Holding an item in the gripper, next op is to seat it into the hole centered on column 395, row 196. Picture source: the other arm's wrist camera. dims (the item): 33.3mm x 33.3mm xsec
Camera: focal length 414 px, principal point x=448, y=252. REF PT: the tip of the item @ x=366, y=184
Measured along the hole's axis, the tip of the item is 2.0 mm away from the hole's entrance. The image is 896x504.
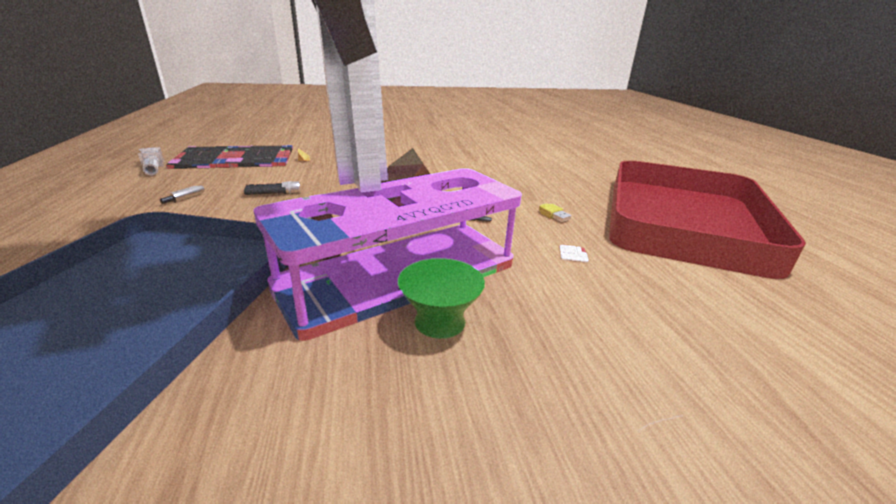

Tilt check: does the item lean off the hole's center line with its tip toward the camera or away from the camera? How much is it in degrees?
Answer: Toward, 5.0°
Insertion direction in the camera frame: [-0.04, 0.87, 0.49]
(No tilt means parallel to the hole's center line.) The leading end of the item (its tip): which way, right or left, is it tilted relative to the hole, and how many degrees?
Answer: Right, 2.3°
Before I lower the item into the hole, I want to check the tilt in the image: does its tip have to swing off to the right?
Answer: No
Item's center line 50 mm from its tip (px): x=358, y=107
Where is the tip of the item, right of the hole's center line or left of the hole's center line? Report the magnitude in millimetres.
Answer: Left, 19.0 mm
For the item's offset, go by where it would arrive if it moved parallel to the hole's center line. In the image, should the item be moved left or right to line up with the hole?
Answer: Right
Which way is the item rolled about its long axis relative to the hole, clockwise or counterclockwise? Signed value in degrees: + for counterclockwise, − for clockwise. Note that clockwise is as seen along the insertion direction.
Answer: -13.5
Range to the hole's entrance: 27.7 cm
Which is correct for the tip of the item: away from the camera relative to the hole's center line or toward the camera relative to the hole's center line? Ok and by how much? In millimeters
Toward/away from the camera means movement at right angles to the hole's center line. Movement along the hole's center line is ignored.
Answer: Away, 17.0 mm
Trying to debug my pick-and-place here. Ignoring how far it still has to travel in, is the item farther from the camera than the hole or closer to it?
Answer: Farther
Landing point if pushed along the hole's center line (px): x=366, y=187
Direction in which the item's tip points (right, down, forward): [0.01, 0.91, 0.42]
